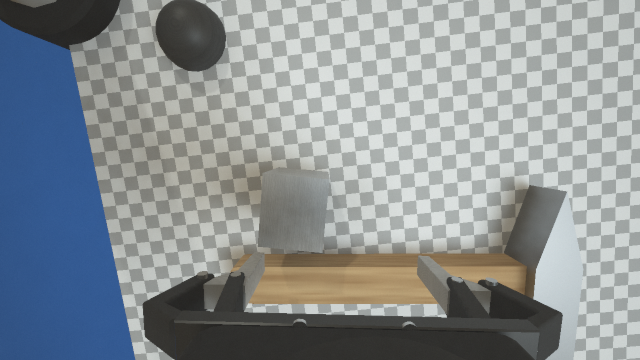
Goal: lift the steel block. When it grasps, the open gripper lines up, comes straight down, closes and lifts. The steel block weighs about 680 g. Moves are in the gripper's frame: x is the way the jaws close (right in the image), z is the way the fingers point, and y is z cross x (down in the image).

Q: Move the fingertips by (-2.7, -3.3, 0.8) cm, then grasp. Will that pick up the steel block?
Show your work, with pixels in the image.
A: Open fingertips: (221, 201) and (369, 204)
Their height above the table: 4.7 cm
Way in: clear.
The fingers overlap it by 0.5 cm from their tips.
Width at the pads: 3.8 cm
Once gripped, the pads press on it about 5° from head-on.
Weight: about 680 g
Center of mass: (297, 204), 0.5 cm horizontally from the middle of where it's gripped
The pads can hold that.
Answer: Yes.
